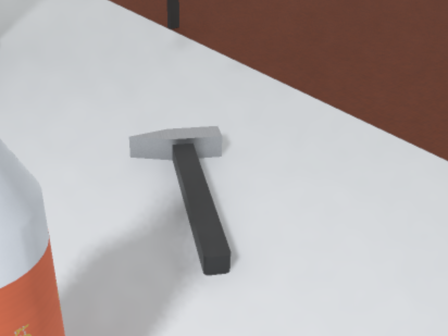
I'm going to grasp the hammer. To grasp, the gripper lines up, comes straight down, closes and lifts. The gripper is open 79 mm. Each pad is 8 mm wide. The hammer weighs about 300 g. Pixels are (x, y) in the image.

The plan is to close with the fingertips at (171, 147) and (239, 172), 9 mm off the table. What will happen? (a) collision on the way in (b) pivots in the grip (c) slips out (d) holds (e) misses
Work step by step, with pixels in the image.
Way in: a finger hits the hammer at (173, 133).
Answer: a
